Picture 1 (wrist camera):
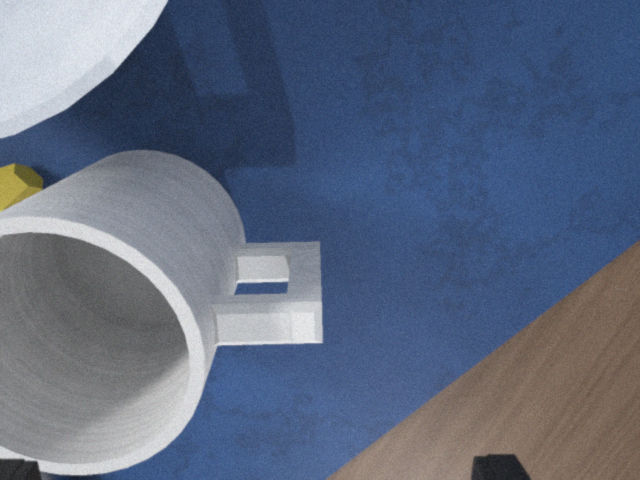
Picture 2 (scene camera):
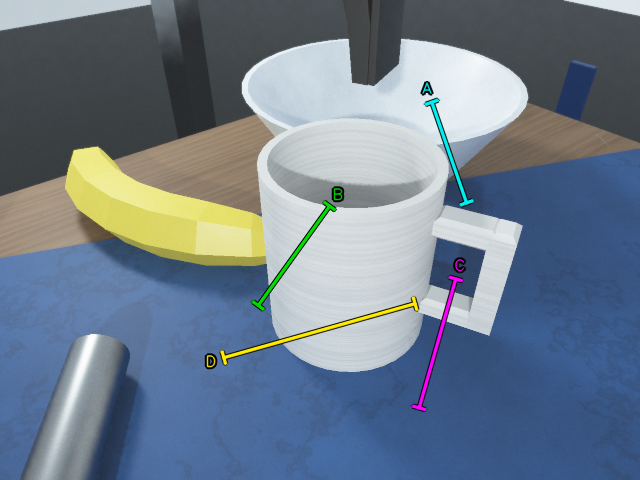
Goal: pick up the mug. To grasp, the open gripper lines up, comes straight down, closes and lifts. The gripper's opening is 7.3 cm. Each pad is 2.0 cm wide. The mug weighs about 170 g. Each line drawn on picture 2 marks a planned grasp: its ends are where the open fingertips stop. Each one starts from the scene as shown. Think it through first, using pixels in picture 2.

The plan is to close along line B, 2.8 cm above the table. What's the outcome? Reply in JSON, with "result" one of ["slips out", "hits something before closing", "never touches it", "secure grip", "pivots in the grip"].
Open fingertips: [258, 305] and [329, 206]
Way in: a finger hits the bowl at [342, 143].
Answer: {"result": "hits something before closing"}

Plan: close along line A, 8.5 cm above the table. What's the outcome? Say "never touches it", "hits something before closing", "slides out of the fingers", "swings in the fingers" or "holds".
Open fingertips: [466, 202] and [431, 102]
Way in: clear.
Between the pads: nothing. They close 0.6 cm short of it.
Answer: never touches it

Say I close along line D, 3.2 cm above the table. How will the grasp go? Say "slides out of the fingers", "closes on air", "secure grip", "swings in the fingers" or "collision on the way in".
Open fingertips: [223, 357] and [415, 303]
Way in: a finger hits the mug at [428, 197].
Answer: collision on the way in
